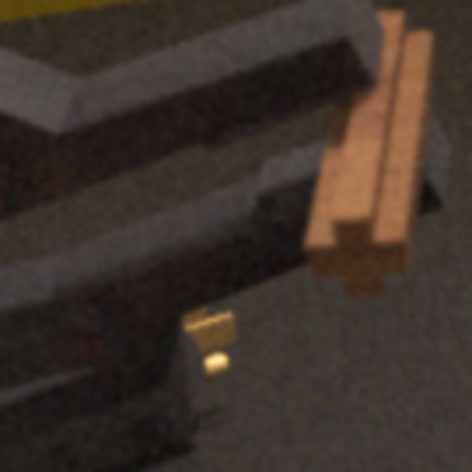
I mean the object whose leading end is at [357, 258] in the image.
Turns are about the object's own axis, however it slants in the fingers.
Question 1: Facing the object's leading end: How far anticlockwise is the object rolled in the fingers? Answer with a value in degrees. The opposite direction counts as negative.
-19

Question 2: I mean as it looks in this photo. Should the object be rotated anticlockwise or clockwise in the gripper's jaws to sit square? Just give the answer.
anticlockwise

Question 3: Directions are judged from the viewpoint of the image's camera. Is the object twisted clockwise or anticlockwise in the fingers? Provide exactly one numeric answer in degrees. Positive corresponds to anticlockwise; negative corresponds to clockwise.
-19

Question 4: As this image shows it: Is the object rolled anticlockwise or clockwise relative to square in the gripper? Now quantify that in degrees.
19° clockwise
